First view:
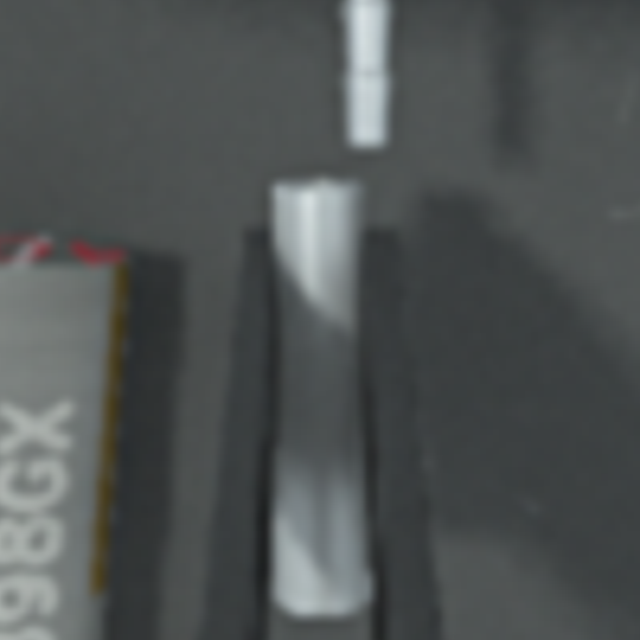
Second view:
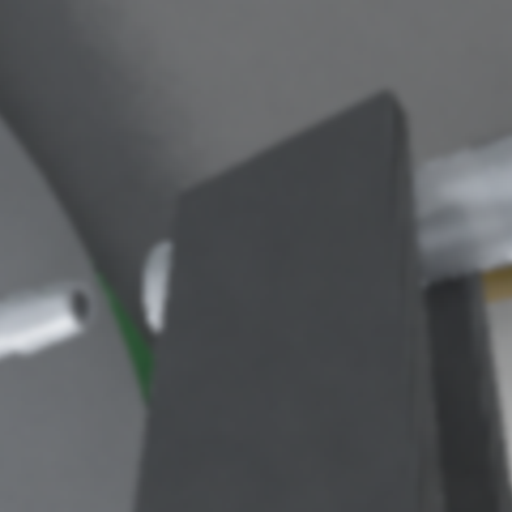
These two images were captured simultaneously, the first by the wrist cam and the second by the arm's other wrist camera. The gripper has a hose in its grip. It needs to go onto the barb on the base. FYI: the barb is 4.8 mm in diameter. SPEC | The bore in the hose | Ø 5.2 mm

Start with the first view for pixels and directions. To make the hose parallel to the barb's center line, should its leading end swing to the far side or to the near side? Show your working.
Leading end at [318, 185]
30 mm back along its center line: [321, 500]
If it were straight, that would be at [318, 497]
The difference has a component of 3.3 px to the near side
At about 3.64 px/mm, that's 3.3 / 3.64 = 0.9 mm
Its tail end leans asin(0.9 / 30) = 2° that way, so its leading end points to the far side
Answer: Near side
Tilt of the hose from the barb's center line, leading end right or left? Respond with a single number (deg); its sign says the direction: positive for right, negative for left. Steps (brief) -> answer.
Leading end at [318, 185]
30 mm back along its center line: [321, 500]
If it were straight, that would be at [318, 497]
The difference has a component of 3.6 px right
At about 10.39 px/mm, that's 3.6 / 10.39 = 0.3 mm
Its tail end leans asin(0.3 / 30) = 1° that way, so its leading end points left
Answer: -1
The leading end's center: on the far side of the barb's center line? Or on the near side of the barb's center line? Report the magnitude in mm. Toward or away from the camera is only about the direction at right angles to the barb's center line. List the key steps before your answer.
The first view: leading end at [318, 185], barb at [368, 142]
The second view: leading end at [173, 296], barb at [81, 304]
Let g be the gap along the axis, d the offset away from the first view's camera, and s the offset to the right in the first view
s ≈ -4.8 mm
In the first view it looks 4.1 mm out along the axis: 0.99 g - 0.1 d = 4.1
In the second view it looks 7.6 mm out along the axis: 0.8 g + 0.5 d - 0.33 s = 7.6
Solving: g = 4.6 mm, d = 4.7 mm
Answer: Far side, 4.7 mm
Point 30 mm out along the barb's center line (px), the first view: [368, 465]
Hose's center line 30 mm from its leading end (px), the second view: [480, 207]
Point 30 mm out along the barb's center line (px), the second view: [391, 209]
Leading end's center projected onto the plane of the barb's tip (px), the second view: [129, 309]
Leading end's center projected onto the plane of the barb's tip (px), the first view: [318, 137]
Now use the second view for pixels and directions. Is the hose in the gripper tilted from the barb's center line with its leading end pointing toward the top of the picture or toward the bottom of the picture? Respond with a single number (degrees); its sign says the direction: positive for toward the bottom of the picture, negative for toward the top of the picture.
0
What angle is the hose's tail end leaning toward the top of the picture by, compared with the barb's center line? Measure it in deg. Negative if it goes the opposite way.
0
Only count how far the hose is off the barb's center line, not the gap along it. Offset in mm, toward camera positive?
-6.4 mm
